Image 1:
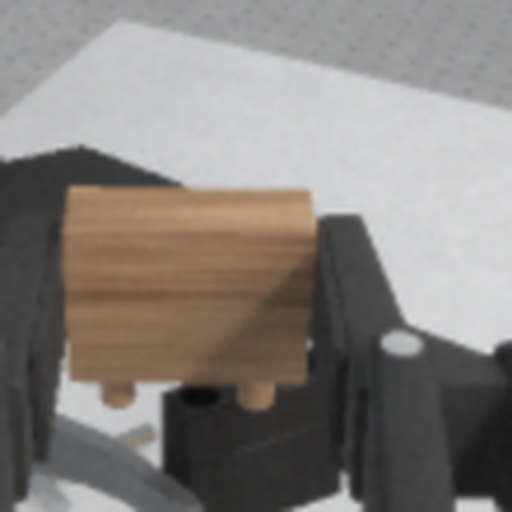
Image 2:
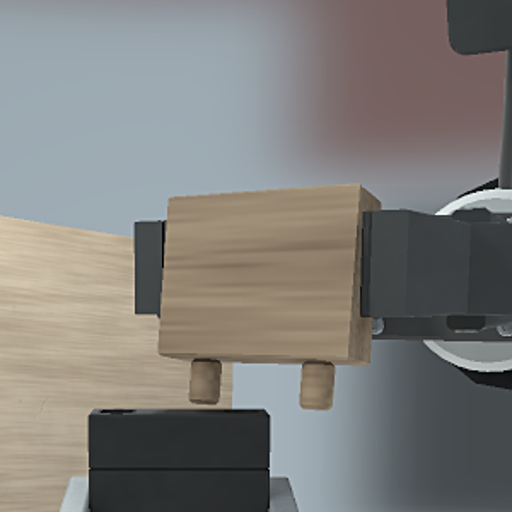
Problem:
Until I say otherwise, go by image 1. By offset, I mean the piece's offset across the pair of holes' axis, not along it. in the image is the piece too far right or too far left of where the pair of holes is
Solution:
too far left

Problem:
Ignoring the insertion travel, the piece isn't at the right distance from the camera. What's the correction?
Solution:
Move it farther from the camera.

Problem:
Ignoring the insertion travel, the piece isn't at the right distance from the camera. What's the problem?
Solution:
It's too close to the camera.

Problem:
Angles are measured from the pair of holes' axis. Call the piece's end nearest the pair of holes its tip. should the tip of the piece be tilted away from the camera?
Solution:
no

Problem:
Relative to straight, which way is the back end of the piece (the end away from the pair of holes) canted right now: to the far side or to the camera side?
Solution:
Camera side

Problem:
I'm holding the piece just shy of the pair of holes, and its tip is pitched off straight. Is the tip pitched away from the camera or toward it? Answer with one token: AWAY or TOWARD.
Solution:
AWAY

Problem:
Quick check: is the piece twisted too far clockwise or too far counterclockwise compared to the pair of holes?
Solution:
clockwise

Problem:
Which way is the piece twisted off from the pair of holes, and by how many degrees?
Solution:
Clockwise, 30°

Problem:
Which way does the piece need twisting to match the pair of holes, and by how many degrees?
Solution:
Counterclockwise, 30°
